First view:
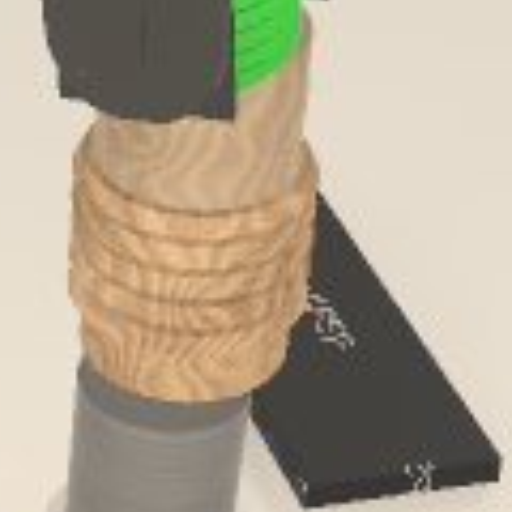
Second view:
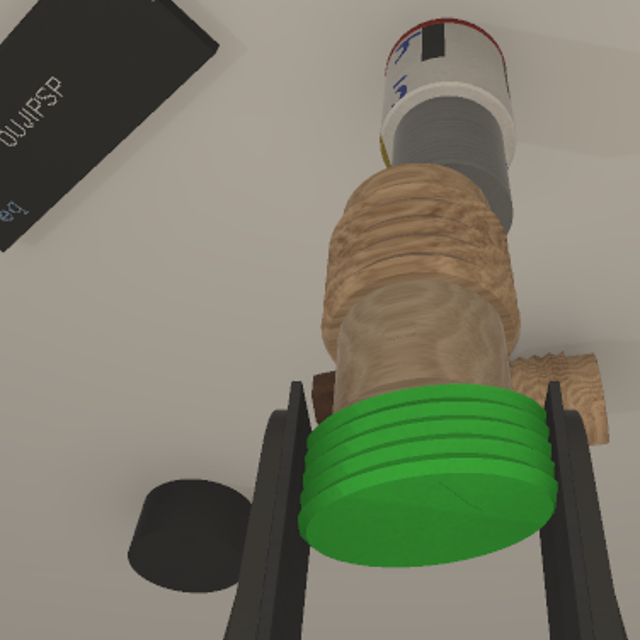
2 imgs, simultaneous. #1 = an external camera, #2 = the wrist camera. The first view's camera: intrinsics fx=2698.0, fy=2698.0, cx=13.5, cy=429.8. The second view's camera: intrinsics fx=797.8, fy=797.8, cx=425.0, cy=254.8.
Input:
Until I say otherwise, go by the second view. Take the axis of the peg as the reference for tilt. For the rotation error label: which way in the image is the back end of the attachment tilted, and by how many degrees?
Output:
Right, 1.9°

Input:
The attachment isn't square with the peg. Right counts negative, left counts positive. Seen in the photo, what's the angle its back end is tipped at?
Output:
-1.9°

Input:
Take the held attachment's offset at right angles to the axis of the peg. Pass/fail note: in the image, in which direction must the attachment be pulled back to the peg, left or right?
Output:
Right

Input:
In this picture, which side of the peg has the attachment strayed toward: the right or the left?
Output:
It has strayed toward the left.
